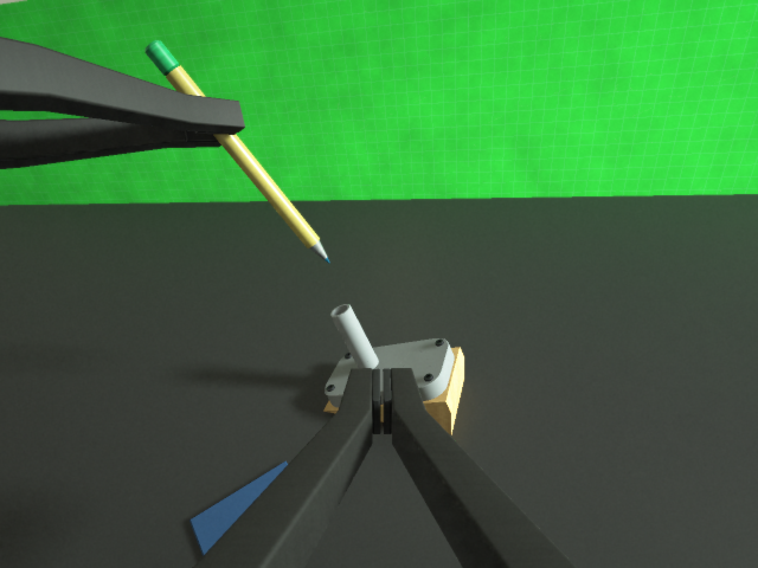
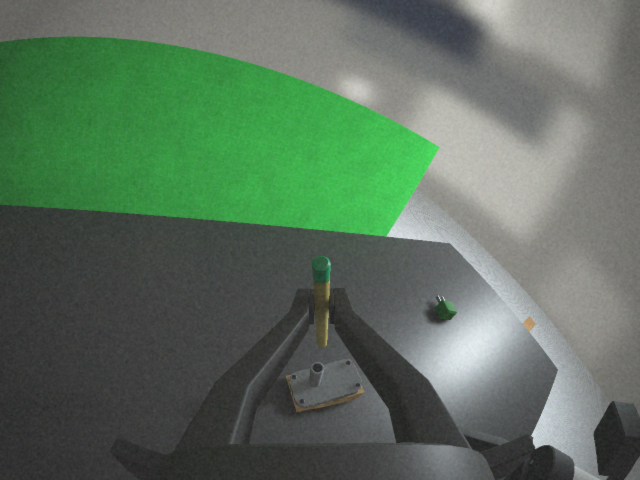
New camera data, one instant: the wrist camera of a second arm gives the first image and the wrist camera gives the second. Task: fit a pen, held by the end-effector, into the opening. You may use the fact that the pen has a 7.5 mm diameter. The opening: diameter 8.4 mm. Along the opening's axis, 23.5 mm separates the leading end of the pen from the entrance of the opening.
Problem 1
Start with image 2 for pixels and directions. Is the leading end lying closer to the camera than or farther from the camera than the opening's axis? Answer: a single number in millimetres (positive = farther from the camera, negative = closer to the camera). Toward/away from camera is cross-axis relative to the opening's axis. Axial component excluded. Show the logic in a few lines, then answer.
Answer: Image 2: leading end at (321, 348), opening at (317, 367)
Image 1: leading end at (329, 262), opening at (340, 310)
Let g be the gap along the axis, d the offset away from image 2's camera, and s the offset to the right in image 2
s ≈ 0.0 mm
In image 2 it looks 15.6 mm out along the axis: 0.4 g + 0.92 d = 15.6
In image 1 it looks 22.6 mm out along the axis: 0.91 g + 0.17 d - 0.37 s = 22.6
Solving: g = 23.6 mm, d = 6.7 mm
So: 6.7
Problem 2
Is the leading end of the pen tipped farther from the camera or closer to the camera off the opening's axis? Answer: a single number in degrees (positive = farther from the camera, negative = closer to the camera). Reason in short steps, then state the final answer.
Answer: Leading end at (321, 348)
50 mm back along its center line: (321, 323)
If it were straight, that would be at (329, 311)
The difference has a component of 12.4 px closer to the camera
At about 1.34 px/mm, that's 12.4 / 1.34 = 9.3 mm
Its rear end leans asin(9.3 / 50) = 11° that way, so its leading end points farther from the camera
So: 11
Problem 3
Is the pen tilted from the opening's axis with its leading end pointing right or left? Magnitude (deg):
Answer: Right, 4°
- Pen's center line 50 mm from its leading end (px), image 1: (260, 178)
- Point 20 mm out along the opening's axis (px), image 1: (322, 276)
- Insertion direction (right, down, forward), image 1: [0.39, 0.83, 0.40]
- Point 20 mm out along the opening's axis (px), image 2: (319, 357)
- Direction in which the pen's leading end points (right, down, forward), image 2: [0.01, 0.66, 0.75]
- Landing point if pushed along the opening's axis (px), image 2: (319, 360)
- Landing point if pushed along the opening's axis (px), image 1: (349, 302)
